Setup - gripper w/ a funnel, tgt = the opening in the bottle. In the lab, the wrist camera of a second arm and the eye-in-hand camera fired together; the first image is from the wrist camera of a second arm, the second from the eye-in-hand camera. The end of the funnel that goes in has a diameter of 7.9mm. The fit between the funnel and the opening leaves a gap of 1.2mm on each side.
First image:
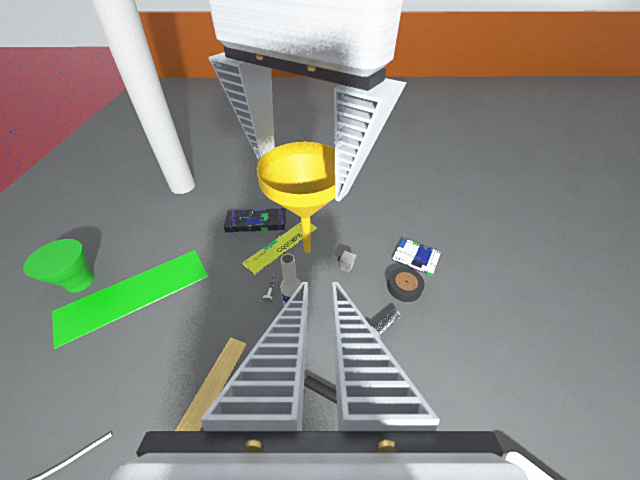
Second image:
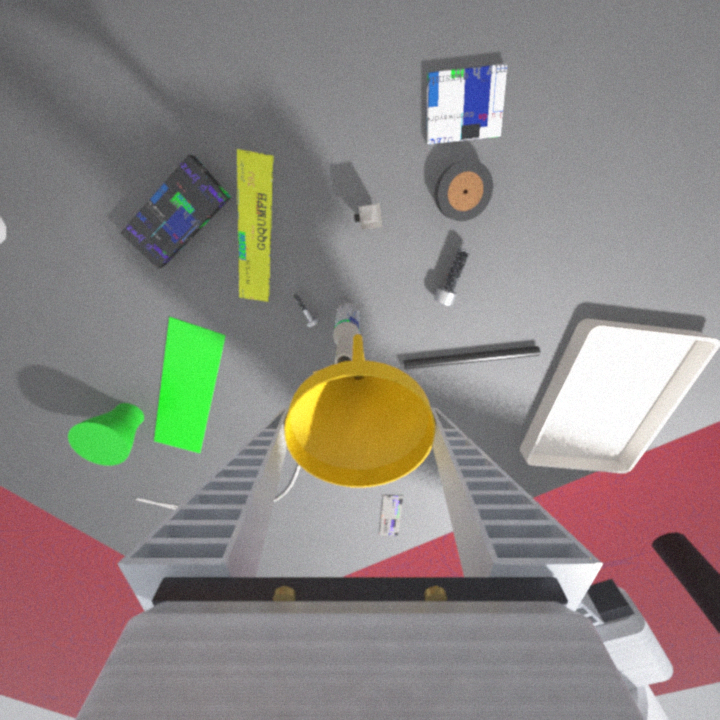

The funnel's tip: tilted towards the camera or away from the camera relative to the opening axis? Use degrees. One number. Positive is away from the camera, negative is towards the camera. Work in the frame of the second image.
-2

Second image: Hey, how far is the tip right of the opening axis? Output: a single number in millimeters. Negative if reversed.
8.4

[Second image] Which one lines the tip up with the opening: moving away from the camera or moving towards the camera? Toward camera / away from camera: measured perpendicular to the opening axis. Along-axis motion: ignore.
Away

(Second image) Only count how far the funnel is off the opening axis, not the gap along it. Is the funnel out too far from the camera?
No

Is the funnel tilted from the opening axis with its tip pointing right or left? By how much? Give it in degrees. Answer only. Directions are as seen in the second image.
Left, 1°

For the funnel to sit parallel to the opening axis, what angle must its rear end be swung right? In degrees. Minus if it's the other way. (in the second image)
-1
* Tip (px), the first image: [307, 250]
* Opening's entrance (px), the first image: [287, 258]
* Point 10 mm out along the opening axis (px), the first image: [286, 251]
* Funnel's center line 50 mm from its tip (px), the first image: [305, 211]
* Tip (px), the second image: [357, 338]
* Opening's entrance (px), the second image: [344, 362]
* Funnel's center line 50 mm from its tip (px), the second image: [358, 379]
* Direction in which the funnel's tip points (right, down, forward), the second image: [-0.02, -0.50, 0.87]
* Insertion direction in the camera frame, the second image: [0.00, -0.47, 0.88]
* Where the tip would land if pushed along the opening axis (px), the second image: [357, 338]
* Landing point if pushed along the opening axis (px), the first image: [307, 250]

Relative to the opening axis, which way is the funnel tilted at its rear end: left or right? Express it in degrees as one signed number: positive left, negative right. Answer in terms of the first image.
1

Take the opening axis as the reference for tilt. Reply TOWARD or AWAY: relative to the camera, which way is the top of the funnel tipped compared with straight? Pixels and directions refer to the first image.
TOWARD

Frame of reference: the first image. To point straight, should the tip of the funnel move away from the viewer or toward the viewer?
toward
